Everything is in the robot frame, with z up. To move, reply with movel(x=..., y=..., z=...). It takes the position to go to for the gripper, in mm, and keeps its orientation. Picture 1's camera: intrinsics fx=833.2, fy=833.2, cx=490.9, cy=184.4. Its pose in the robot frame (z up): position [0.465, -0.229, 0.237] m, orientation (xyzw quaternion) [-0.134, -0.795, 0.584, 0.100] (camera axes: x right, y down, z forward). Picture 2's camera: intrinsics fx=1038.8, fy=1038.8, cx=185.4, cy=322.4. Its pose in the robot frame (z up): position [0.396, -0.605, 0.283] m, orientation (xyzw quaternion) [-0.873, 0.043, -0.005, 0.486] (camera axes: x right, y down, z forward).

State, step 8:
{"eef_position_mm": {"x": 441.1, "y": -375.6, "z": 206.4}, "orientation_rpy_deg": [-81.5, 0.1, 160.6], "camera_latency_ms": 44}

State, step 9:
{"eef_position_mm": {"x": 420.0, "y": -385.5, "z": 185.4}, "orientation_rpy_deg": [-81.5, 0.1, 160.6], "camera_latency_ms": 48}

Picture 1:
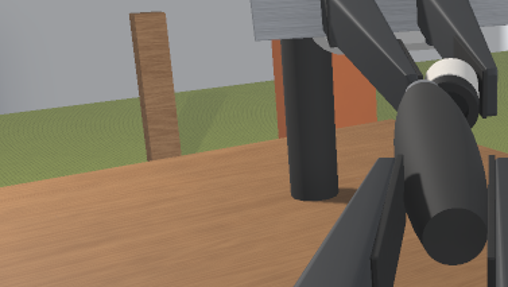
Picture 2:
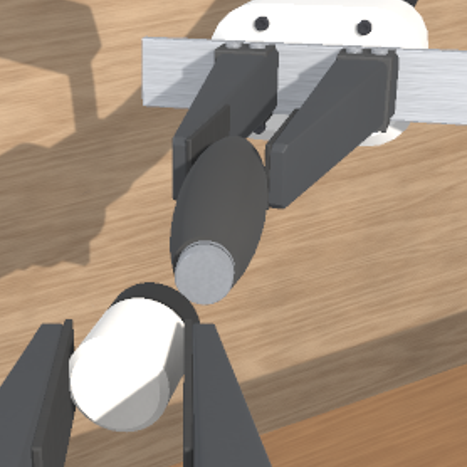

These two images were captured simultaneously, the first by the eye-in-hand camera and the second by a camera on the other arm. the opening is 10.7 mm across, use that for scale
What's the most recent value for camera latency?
48 ms

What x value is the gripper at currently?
420.0 mm
